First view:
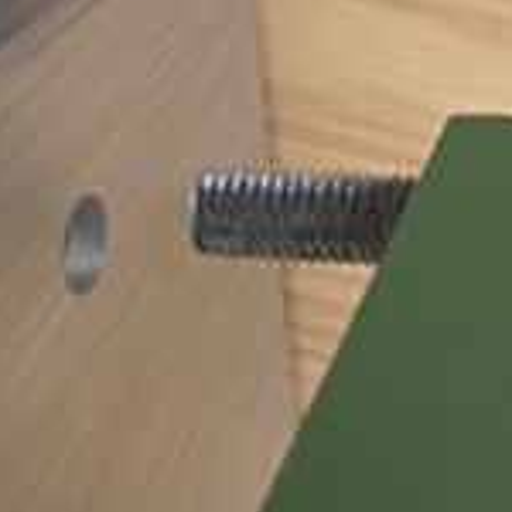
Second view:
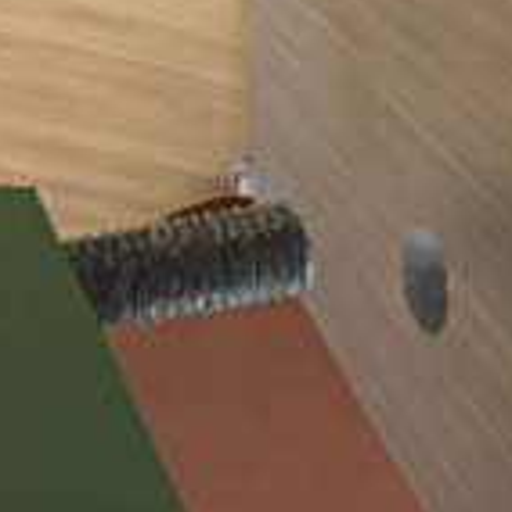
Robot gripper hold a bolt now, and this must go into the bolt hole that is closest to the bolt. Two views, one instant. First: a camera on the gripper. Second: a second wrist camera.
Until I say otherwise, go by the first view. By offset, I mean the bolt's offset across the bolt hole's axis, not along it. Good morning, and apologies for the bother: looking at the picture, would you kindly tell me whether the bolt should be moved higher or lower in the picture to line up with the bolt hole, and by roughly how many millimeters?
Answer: Lower, by 3.7 mm
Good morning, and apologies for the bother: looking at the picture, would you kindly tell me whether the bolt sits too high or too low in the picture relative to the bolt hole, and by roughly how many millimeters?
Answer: Too high, by 3.7 mm
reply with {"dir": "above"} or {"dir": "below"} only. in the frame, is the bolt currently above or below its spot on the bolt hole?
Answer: {"dir": "above"}
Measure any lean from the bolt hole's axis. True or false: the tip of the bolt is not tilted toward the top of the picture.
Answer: False
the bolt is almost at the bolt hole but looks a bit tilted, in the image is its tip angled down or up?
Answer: its tip is angled up.
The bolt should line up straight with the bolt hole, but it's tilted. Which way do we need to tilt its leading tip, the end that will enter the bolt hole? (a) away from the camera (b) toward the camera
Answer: b
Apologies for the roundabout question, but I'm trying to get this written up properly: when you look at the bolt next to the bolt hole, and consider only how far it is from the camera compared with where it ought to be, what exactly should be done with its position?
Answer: Move it closer to the camera
